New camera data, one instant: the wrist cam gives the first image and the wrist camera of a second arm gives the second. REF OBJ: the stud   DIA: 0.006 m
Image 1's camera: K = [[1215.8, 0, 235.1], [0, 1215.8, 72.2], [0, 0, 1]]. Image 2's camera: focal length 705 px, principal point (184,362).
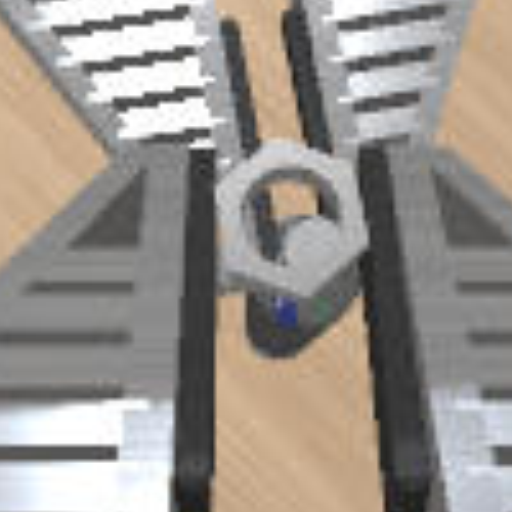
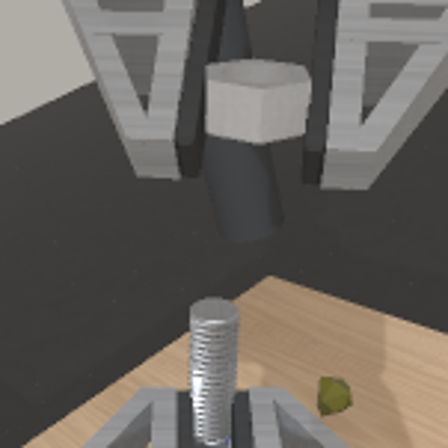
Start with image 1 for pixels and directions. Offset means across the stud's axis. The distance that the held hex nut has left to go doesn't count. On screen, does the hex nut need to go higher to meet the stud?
Yes
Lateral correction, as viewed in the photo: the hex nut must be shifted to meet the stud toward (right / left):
Right
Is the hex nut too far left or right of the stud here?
left
